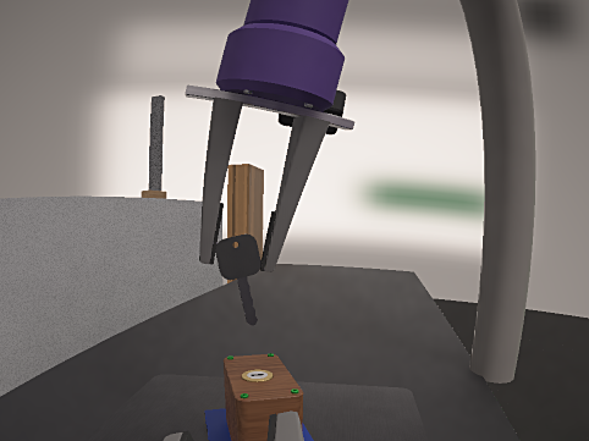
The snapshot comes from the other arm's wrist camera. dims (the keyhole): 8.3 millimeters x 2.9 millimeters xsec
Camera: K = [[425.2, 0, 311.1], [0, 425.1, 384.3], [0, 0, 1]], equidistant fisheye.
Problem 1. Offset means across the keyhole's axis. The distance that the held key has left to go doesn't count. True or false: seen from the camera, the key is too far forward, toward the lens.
False
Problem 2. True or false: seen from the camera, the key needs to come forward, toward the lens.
True
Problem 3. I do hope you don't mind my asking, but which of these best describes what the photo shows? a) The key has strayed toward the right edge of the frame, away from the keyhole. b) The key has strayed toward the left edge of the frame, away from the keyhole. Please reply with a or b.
b
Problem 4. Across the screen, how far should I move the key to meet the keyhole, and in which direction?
2.2 mm to the right
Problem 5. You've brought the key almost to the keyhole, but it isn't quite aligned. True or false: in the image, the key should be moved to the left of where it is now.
False
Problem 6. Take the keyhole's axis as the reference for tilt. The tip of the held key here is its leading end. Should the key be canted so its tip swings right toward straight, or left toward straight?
Left
